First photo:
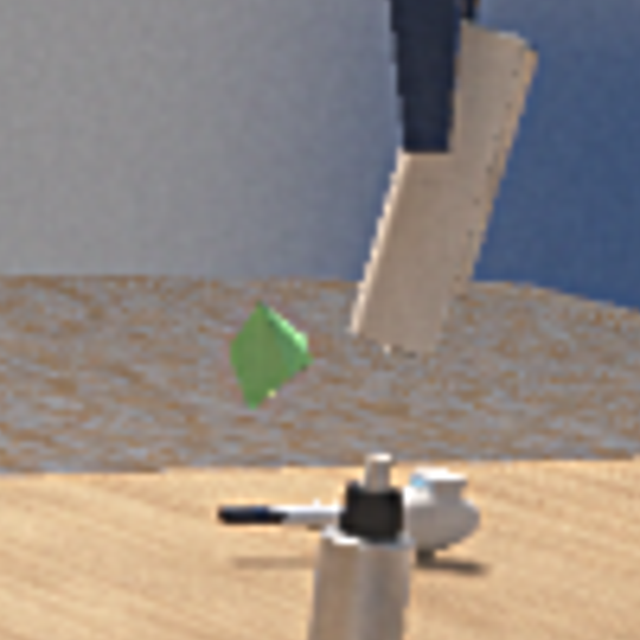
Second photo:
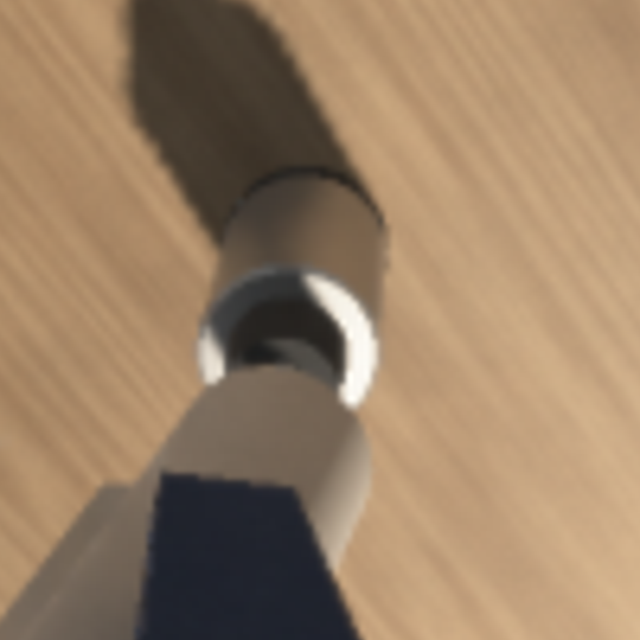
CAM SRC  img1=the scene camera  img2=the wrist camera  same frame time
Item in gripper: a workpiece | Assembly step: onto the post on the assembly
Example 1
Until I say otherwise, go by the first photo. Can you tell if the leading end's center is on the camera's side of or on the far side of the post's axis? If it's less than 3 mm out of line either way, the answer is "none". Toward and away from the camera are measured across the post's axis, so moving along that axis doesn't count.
Camera's side

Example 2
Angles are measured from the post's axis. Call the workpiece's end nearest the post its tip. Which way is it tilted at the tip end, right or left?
left

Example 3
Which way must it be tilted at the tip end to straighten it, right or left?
right

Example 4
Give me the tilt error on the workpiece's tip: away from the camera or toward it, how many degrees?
Away from the camera, 1.9°

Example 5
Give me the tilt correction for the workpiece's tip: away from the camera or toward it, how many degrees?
Toward the camera, 1.9°

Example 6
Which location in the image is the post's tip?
[379, 455]

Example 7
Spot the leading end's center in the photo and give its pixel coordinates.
[391, 342]

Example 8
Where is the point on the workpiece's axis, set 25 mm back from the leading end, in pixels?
[431, 206]

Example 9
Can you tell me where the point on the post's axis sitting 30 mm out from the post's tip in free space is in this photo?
[401, 290]

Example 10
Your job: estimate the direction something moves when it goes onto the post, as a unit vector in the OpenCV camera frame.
[-0.11, 0.96, 0.26]

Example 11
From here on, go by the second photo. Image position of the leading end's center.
[273, 460]

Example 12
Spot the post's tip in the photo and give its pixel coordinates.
[276, 420]

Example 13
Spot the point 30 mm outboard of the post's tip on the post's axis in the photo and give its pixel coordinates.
[249, 586]

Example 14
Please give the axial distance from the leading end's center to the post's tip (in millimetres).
21.4

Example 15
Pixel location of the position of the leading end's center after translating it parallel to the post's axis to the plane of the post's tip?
[291, 354]

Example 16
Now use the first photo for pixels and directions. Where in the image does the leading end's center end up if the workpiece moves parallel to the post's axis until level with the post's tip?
[375, 460]
